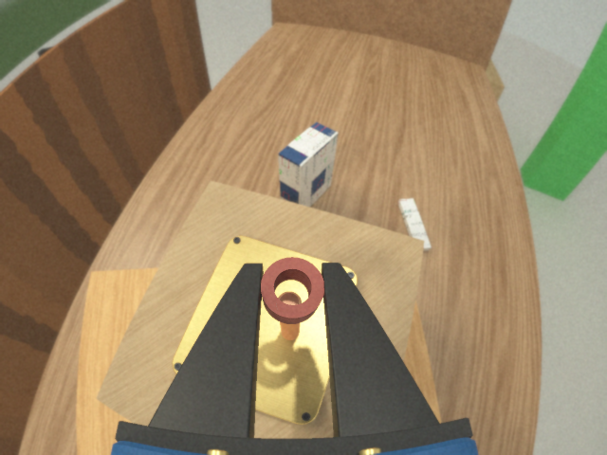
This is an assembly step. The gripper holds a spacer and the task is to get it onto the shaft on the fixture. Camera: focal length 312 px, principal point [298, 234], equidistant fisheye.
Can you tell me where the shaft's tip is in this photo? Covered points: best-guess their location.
[289, 301]
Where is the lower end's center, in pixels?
[291, 296]
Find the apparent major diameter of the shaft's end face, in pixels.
19 px
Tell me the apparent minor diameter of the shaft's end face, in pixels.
18 px
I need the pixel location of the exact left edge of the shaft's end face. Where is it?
[279, 302]
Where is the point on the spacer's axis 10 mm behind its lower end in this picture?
[292, 289]
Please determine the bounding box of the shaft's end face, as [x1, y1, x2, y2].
[279, 292, 298, 311]
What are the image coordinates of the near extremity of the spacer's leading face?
[291, 324]
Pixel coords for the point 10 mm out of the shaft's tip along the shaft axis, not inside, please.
[288, 293]
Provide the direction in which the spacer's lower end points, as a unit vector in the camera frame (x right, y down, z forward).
[-0.06, 0.44, 0.90]
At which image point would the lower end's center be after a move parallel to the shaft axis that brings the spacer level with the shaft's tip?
[291, 300]
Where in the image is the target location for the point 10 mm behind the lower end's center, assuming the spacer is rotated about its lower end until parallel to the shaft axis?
[291, 286]
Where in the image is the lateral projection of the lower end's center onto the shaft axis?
[289, 297]
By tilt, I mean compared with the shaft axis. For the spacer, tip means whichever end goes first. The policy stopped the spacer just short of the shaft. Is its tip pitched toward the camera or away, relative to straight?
Its tip is pitched away from the camera.
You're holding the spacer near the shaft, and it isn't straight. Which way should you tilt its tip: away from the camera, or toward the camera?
toward
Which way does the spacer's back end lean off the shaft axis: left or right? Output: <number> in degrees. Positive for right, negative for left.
+3
